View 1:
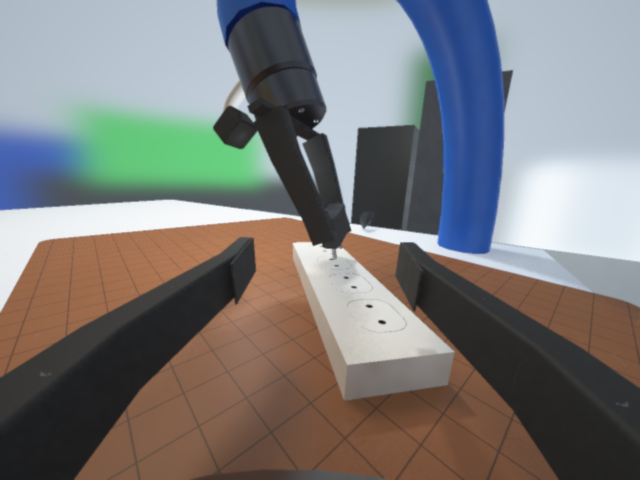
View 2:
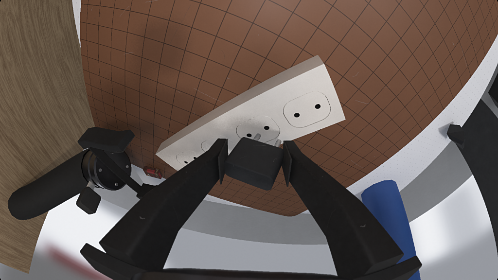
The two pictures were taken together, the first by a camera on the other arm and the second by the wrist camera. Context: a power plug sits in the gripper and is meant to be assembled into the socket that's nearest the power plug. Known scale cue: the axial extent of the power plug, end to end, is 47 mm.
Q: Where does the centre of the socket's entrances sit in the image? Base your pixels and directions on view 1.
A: [333, 262]

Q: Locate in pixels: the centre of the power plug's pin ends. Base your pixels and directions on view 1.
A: [337, 253]

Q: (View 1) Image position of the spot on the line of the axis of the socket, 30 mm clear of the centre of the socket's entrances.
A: [335, 232]

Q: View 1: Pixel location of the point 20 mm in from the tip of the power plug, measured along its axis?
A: [335, 236]

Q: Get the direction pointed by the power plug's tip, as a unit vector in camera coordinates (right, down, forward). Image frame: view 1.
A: [0.17, 0.86, 0.48]

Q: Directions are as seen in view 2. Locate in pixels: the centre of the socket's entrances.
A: [257, 131]

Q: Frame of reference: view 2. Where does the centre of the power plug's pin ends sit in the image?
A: [268, 137]

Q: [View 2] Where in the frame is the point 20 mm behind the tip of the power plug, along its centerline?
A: [260, 152]

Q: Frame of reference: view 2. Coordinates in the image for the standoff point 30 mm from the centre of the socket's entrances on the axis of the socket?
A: [254, 157]

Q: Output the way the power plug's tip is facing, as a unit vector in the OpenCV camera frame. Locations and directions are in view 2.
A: [0.41, -0.59, 0.70]

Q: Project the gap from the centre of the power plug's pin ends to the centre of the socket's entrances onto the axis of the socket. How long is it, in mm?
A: 6.6 mm

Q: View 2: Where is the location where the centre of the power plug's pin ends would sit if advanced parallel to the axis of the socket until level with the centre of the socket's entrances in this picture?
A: [269, 132]

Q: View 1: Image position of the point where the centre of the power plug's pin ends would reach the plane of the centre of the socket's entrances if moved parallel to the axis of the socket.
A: [337, 259]

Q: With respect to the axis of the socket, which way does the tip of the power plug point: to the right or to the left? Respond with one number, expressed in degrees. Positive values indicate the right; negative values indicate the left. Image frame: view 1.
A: 10

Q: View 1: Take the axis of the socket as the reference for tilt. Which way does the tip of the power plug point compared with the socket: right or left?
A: Right

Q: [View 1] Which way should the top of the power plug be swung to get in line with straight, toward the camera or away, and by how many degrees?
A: Away from the camera, 16°

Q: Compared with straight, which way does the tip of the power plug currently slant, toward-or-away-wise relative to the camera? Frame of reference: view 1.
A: Away from the camera

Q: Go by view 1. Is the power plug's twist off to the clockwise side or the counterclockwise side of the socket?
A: clockwise

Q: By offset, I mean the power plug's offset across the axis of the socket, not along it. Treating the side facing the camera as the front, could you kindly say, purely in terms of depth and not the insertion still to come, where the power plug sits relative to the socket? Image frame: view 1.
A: Behind it

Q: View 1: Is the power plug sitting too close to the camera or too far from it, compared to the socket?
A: Too far

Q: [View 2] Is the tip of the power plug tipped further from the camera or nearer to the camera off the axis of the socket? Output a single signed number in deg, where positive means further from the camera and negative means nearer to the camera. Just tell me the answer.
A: 5

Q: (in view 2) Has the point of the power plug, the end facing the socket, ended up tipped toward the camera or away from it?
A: Away from it
